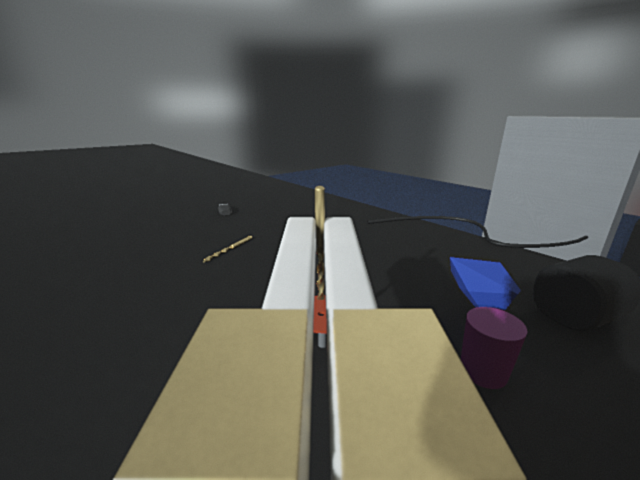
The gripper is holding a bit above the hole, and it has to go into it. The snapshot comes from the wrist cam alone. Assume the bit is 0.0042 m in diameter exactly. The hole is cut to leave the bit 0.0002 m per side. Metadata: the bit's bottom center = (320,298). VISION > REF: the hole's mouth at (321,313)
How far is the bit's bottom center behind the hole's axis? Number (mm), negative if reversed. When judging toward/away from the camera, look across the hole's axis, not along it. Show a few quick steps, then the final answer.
Bottom at (320,298), hole at (321,313)
Gap along the axis ≈ 17.5 mm
Pushed straight in, it lands at (320,325)
Its miss has a component of 11.4 px toward the viewer
Scale that way ≈ 1.05 px/mm
Offset = 11.4 / 1.05 = 10.9 mm
So: -10.9

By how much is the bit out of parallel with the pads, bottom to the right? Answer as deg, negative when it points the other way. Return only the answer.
1

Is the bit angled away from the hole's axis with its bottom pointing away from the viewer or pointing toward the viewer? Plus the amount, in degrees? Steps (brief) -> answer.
Bottom at (320,298)
50 mm back along its center line: (319,218)
If it were straight, that would be at (320,211)
The difference has a component of 5.7 px toward the viewer
At about 0.65 px/mm, that's 5.7 / 0.65 = 8.8 mm
Its back end leans asin(8.8 / 50) = 10° that way, so its bottom points away from the viewer
So: away, 10°
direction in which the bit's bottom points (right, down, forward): [0.01, 0.84, 0.54]
